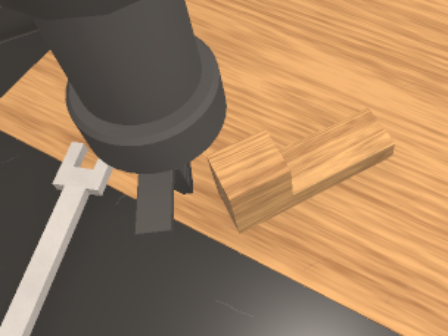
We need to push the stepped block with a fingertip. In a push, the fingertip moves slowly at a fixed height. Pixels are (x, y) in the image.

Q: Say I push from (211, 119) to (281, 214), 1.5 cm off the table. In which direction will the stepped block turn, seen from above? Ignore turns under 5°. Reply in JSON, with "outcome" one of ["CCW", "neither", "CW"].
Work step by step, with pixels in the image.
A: In the image, it goes mostly down.
The center of mass is at (286, 170).
The push's line passes left of the center of mass.
Pushing down, left of the center of mass, turns it counterclockwise.
Answer: {"outcome": "CCW"}
